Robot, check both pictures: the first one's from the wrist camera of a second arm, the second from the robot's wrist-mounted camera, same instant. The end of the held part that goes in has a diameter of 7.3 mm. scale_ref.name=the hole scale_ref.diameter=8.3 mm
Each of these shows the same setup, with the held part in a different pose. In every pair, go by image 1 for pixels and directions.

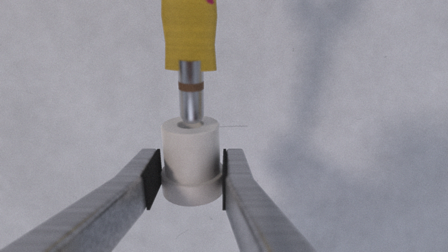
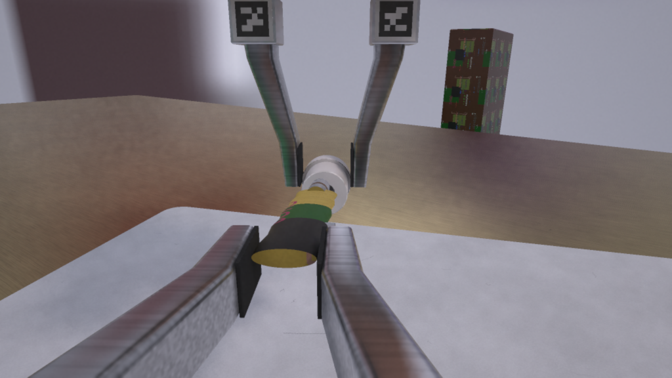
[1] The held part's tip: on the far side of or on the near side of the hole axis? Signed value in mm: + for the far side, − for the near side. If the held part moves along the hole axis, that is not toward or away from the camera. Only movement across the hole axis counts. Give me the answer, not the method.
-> -4

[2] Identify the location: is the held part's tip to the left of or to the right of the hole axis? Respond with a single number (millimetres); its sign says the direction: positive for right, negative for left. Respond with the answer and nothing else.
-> 1

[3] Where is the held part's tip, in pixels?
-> [192, 120]

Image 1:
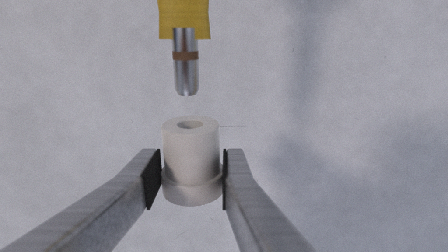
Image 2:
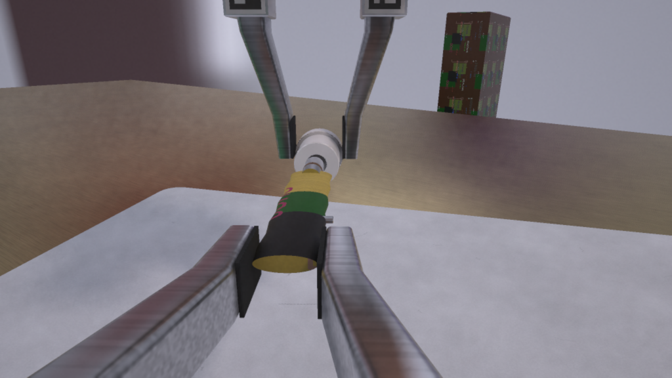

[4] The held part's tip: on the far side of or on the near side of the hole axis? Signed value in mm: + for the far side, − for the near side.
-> -3

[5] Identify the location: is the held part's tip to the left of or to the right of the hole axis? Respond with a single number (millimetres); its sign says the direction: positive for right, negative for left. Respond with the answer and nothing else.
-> 0

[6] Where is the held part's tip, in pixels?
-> [187, 93]

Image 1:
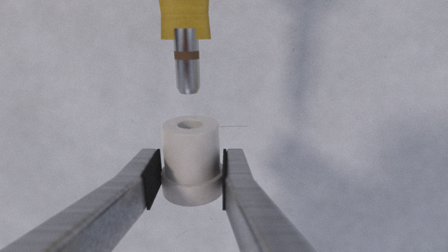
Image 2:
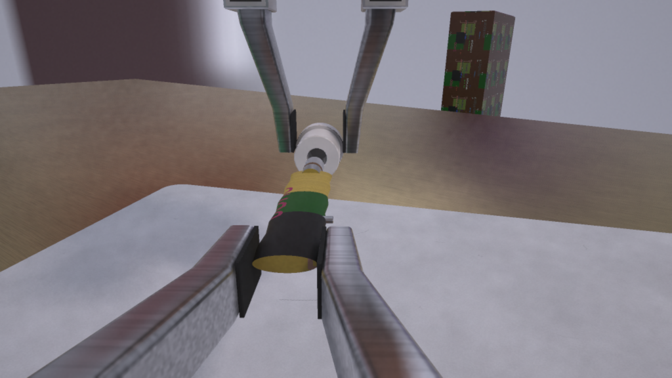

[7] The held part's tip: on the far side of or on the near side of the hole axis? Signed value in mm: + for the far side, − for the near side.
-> 0

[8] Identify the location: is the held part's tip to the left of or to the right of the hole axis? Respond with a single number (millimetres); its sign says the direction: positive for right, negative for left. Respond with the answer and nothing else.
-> 0

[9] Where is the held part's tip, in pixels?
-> [188, 92]

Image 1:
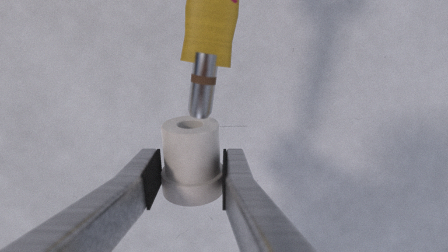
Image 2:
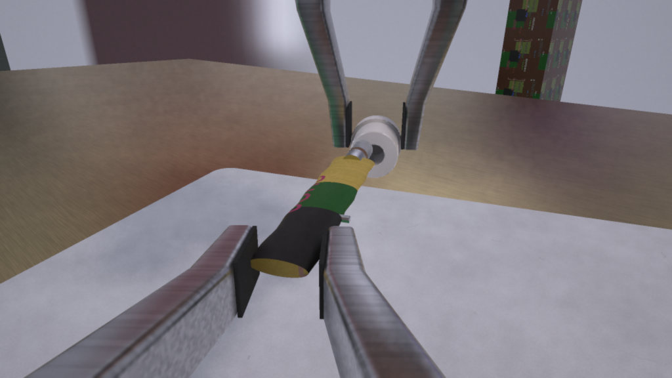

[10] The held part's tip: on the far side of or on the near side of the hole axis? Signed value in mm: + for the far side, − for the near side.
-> -4

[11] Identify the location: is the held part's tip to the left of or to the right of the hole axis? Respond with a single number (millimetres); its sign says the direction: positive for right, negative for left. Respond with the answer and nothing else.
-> 3

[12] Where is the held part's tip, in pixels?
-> [199, 116]

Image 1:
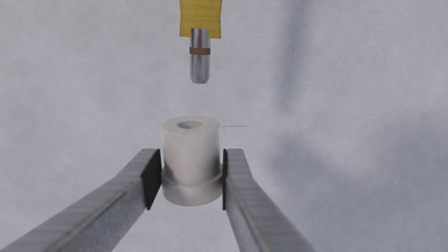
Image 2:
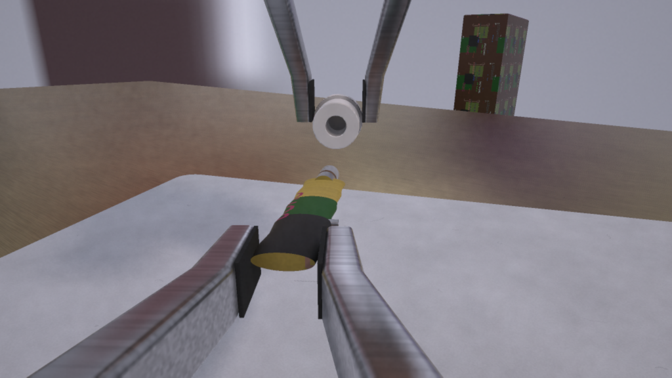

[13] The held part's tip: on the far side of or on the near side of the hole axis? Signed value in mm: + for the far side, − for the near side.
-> 16

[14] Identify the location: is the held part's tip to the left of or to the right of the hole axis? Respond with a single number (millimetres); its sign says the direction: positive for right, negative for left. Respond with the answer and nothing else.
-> 4

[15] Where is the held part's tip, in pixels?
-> [199, 82]
